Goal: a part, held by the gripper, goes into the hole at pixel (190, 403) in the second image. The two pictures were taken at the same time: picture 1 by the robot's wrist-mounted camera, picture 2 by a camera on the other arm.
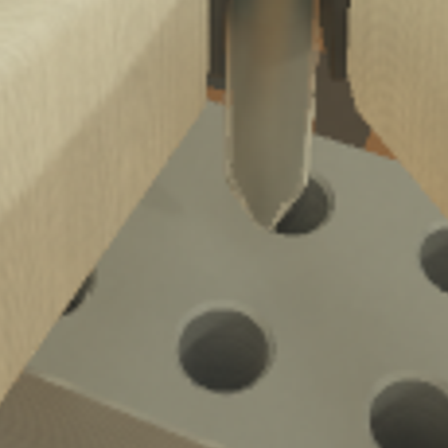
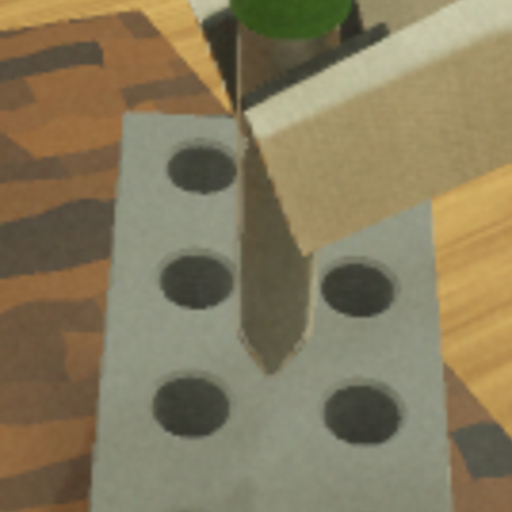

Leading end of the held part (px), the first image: (264, 223)
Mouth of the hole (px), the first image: (289, 198)
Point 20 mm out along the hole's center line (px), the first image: (299, 117)
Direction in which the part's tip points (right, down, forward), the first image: [-0.01, 0.81, 0.58]
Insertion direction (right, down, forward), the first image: [-0.05, 0.78, 0.62]
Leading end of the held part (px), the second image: (271, 371)
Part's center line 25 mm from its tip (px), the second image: (276, 263)
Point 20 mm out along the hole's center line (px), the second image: (192, 319)
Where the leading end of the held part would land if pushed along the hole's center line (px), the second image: (267, 407)
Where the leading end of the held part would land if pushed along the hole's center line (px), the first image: (260, 258)
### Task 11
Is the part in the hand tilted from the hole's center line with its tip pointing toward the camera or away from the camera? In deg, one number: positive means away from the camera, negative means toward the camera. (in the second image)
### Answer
3.1
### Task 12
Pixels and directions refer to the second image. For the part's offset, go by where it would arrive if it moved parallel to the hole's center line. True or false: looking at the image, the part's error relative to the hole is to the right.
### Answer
True
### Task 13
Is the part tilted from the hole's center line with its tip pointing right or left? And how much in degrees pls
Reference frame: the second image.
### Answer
Right, 1.8°
